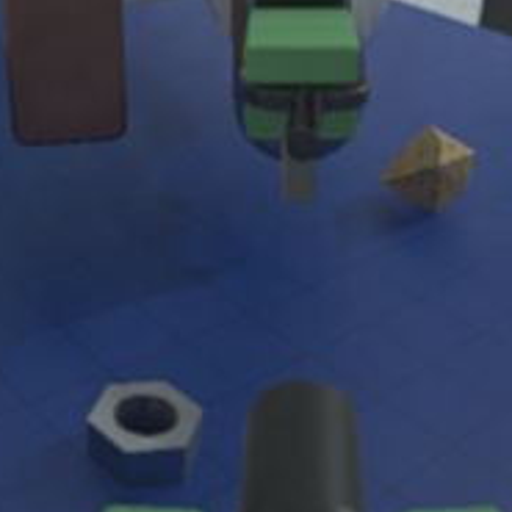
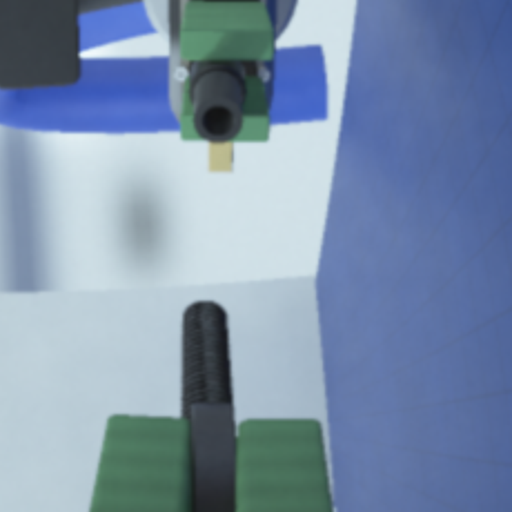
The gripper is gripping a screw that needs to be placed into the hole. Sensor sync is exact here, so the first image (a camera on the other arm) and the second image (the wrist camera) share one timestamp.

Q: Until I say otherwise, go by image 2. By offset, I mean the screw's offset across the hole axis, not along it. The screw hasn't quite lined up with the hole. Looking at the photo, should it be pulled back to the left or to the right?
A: It should be pulled back to the right.

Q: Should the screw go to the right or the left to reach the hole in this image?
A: The right

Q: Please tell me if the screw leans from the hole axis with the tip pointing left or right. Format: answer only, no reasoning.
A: Left

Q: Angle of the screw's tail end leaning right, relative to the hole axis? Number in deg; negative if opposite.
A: 2
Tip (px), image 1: (302, 145)
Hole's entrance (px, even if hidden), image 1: (302, 423)
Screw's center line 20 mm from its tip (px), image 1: (305, 107)
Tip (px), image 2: (204, 316)
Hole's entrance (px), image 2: (218, 120)
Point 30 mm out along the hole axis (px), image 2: (219, 186)
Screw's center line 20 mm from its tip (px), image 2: (208, 430)
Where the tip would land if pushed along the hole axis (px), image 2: (208, 120)
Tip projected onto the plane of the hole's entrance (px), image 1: (301, 406)
